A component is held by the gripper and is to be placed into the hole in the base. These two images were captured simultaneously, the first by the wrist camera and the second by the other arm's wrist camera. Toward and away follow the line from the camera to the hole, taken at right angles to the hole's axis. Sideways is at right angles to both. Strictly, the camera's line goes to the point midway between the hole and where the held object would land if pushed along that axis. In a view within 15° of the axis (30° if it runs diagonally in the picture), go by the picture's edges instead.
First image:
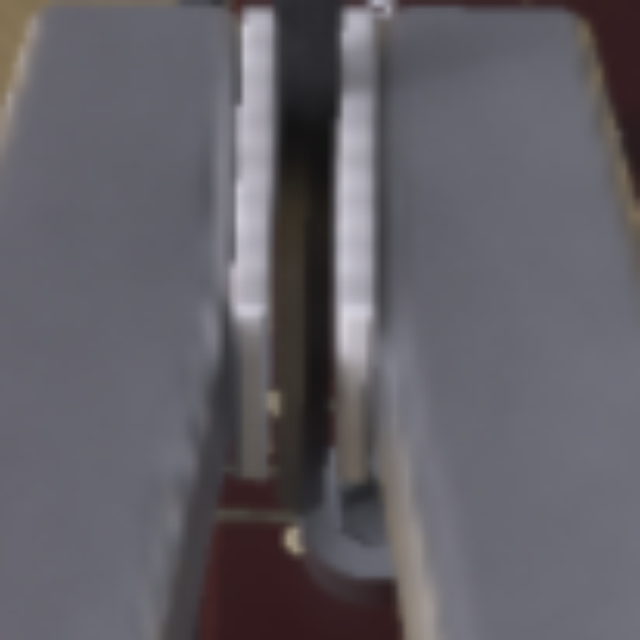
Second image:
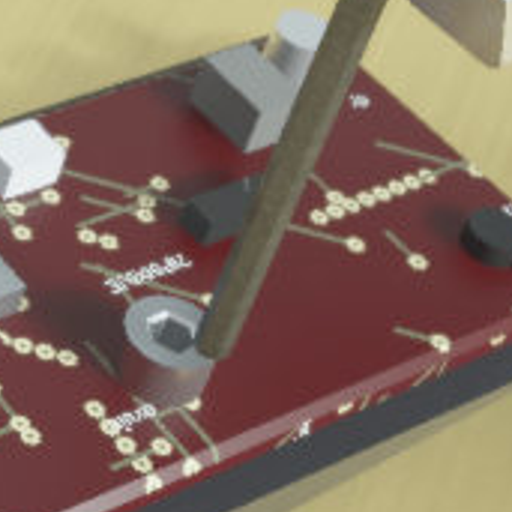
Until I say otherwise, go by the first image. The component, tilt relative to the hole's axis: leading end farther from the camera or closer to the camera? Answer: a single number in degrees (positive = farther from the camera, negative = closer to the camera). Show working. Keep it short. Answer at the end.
Leading end at (301, 490)
50 mm back along its center line: (308, 76)
If it were straight, that would be at (308, 76)
The difference has a component of 0.0 px farther from the camera
At about 22.15 px/mm, that's 0.0 / 22.15 = 0.0 mm
Its rear end leans asin(0.0 / 50) = 0° that way
=> 0
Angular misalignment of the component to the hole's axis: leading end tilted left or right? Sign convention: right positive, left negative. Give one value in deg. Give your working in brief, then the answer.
Leading end at (301, 490)
50 mm back along its center line: (308, 76)
If it were straight, that would be at (308, 76)
The difference has a component of 0.0 px left
At about 24.66 px/mm, that's 0.0 / 24.66 = 0.0 mm
Its rear end leans asin(0.0 / 50) = 0° that way
=> 0
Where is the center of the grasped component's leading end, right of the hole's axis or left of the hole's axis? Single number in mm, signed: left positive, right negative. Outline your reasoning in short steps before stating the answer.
Leading end at (301, 490), hole at (373, 508)
Gap along the axis ≈ 2.0 mm
Pushed straight in, it lands at (301, 503)
Its miss has a component of 72.3 px left
Scale that way ≈ 18.66 px/mm
Offset = 72.3 / 18.66 = 3.9 mm
=> 3.9
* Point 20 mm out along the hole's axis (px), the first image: (383, 371)
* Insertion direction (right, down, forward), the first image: [0.02, 0.41, 0.91]
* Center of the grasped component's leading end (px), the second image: (209, 348)
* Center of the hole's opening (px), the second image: (172, 331)
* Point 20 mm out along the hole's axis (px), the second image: (247, 154)
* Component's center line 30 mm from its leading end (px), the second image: (333, 66)
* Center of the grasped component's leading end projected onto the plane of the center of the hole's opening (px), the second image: (202, 365)
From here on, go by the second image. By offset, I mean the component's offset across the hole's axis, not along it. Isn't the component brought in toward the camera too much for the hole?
Yes
